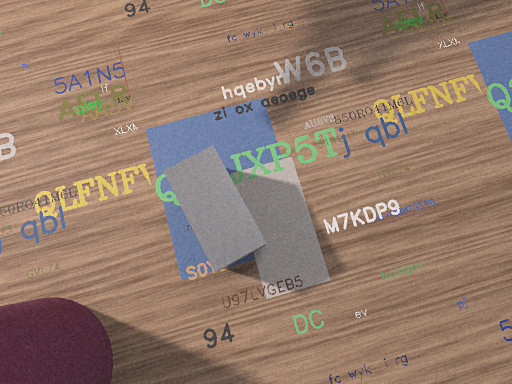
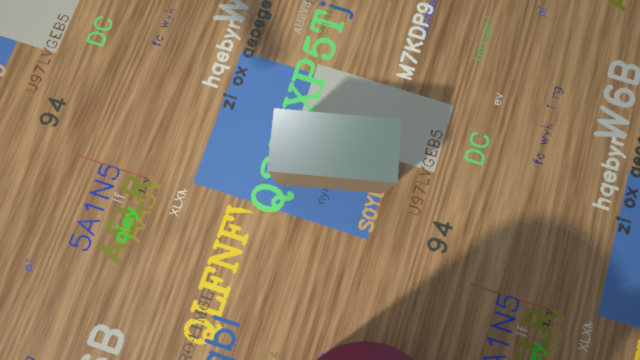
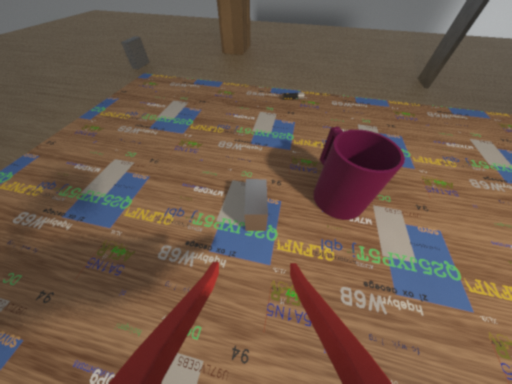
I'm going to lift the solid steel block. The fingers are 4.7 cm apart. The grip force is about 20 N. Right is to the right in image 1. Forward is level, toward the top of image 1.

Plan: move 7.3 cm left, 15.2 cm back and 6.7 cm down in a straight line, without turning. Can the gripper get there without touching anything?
No.
